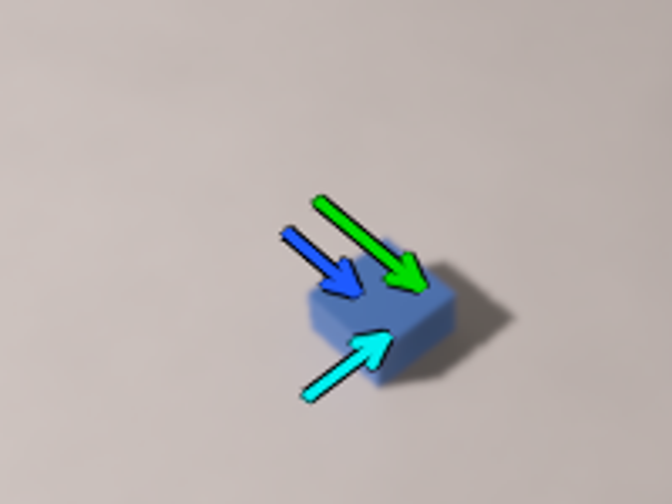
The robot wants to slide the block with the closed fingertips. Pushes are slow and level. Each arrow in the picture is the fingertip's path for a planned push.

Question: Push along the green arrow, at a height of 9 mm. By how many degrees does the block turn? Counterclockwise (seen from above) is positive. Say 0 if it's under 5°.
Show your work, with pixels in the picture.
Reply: The push goes from [319, 202] to [419, 285].
In the picture, it goes mostly right.
The center of mass is at [382, 311].
The push's line passes above the center of mass.
Pushing right, above the center of mass, turns it clockwise.
Answer: -40
